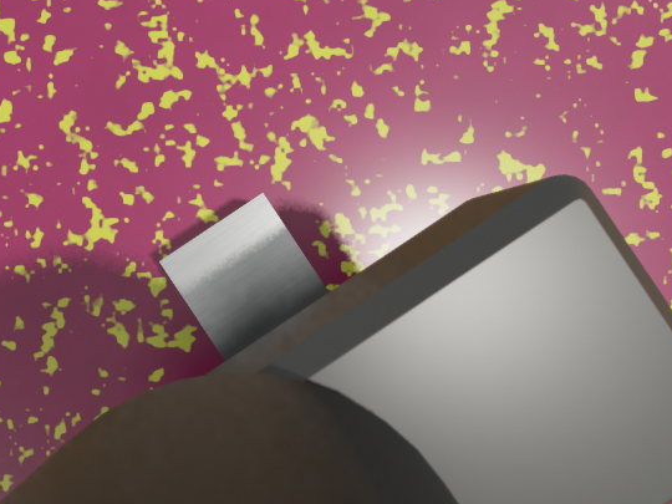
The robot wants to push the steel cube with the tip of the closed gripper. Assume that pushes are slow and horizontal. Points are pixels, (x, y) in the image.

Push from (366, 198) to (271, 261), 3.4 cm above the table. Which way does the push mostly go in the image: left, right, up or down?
left

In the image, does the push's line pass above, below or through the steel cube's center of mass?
Through it

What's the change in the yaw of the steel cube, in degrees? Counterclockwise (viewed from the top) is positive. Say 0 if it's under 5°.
0
